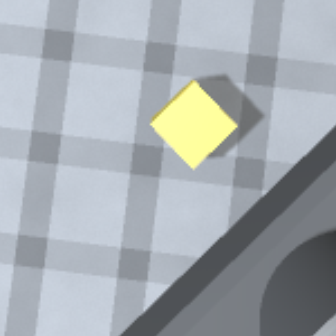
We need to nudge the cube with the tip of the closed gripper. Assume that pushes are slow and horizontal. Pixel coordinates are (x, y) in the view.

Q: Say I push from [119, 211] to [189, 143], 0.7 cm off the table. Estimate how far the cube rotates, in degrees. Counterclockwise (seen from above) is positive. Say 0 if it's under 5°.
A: 16
